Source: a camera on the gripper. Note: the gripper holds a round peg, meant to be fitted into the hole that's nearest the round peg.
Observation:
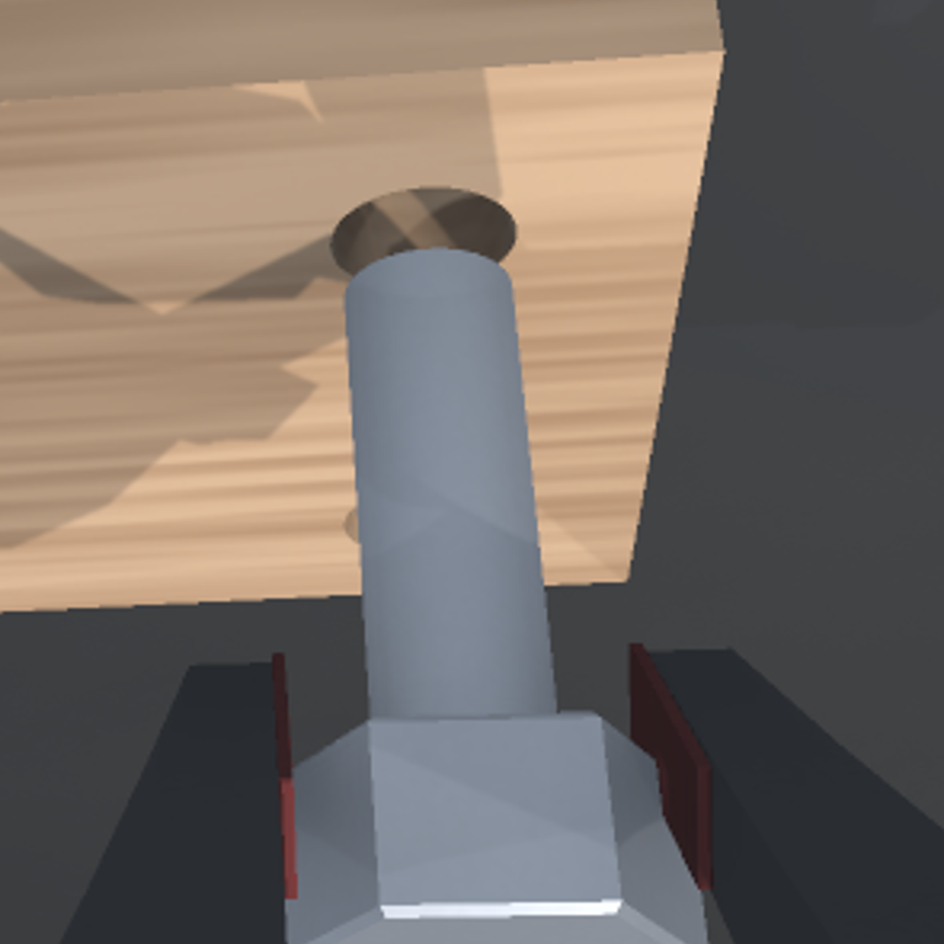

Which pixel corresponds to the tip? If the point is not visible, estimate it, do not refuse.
[427, 294]
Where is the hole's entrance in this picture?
[423, 240]
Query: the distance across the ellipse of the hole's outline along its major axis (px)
187 px
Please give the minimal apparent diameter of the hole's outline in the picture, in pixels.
101 px
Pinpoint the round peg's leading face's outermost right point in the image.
[512, 287]
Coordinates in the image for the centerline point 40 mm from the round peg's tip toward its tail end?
[479, 914]
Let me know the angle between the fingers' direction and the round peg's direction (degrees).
48.9°
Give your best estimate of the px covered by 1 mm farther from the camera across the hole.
8.6
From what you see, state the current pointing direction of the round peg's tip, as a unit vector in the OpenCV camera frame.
[0.00, -0.86, 0.51]
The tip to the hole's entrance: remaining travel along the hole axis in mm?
3.6 mm
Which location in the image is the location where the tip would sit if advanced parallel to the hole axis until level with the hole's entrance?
[423, 246]
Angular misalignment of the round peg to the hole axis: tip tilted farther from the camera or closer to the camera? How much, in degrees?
0.0°
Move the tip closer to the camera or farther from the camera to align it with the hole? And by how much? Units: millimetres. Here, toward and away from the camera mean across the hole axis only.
Closer, 0.8 mm
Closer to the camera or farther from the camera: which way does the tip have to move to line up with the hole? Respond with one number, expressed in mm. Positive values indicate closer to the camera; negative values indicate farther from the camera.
0.8
